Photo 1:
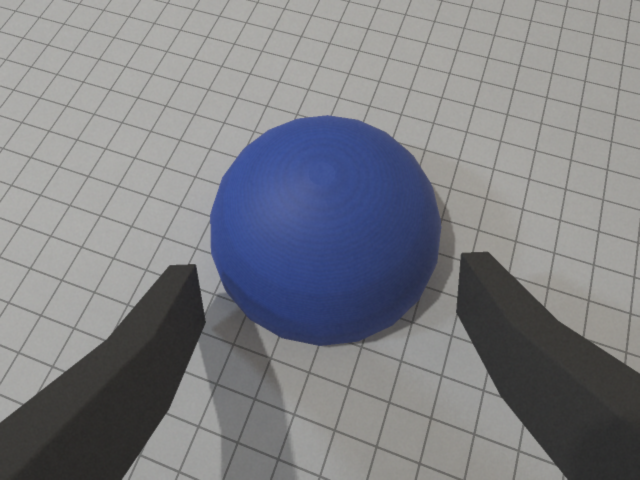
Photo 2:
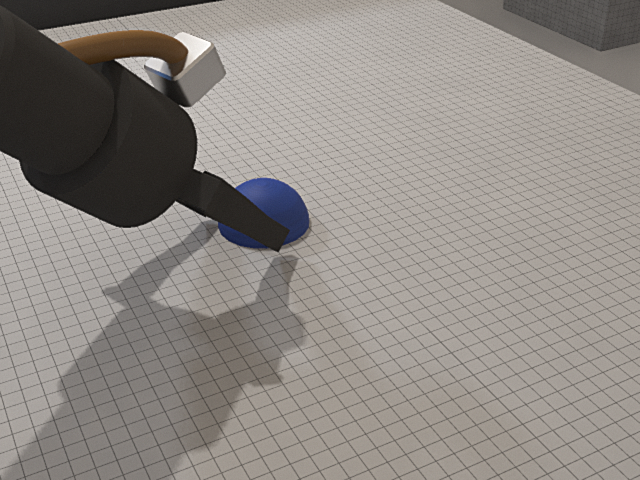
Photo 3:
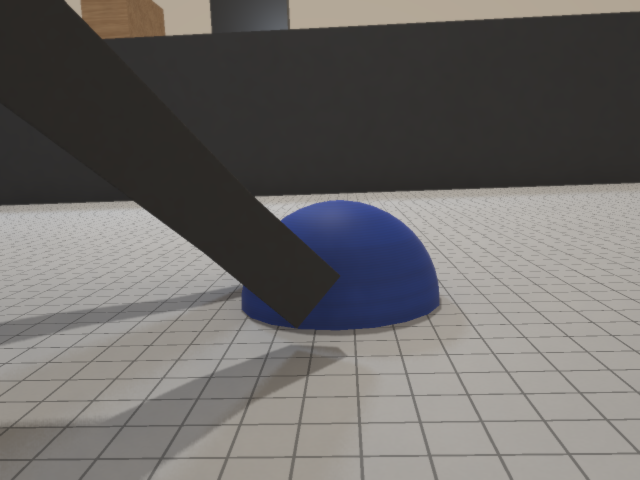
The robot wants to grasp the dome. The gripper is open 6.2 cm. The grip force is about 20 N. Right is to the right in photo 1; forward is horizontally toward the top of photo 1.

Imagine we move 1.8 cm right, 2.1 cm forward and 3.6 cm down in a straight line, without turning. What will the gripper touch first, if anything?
The table
